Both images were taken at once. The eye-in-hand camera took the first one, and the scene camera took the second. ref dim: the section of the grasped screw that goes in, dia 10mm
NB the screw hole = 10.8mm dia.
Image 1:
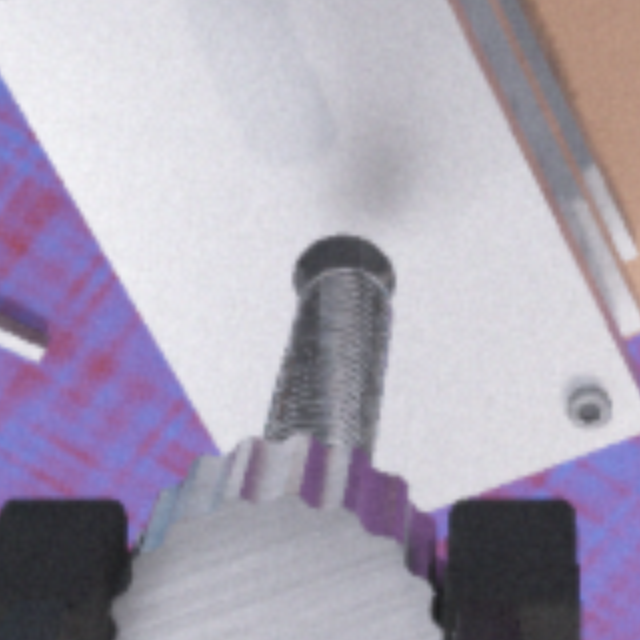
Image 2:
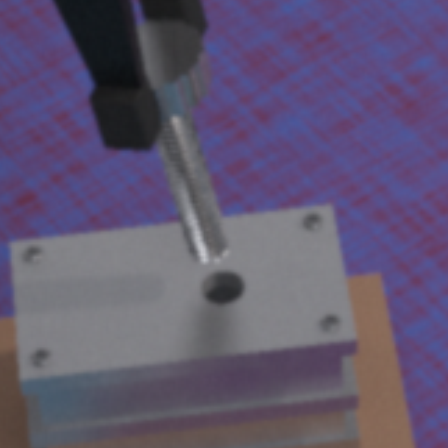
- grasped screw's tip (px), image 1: [345, 312]
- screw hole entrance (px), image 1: [344, 280]
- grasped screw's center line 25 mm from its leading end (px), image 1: [323, 419]
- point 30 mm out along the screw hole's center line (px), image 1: [319, 443]
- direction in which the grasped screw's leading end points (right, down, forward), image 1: [0.00, -0.24, 0.97]
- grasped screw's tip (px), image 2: [209, 249]
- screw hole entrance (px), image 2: [222, 287]
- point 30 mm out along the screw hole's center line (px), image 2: [215, 203]
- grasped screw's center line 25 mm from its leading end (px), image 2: [188, 175]
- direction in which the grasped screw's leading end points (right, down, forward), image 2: [0.19, 0.73, 0.66]
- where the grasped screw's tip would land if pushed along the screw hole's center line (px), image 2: [212, 281]
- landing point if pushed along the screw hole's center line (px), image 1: [353, 254]
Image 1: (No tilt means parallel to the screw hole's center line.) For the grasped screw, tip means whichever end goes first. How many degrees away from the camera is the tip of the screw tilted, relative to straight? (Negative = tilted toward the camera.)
9°
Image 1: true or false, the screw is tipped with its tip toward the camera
false
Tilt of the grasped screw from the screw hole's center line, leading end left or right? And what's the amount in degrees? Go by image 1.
1 degree right
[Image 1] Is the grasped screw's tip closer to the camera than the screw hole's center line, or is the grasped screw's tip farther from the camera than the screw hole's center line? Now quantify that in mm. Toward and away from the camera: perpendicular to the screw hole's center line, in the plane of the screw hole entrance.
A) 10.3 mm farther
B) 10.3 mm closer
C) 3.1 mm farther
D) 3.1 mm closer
D
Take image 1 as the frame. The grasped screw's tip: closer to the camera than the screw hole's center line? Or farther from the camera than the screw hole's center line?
closer
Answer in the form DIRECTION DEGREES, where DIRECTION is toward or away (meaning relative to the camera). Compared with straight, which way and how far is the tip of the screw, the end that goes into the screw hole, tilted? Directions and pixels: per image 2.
toward 3
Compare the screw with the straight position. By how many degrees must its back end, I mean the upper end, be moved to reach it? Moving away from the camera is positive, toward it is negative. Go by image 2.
-3°
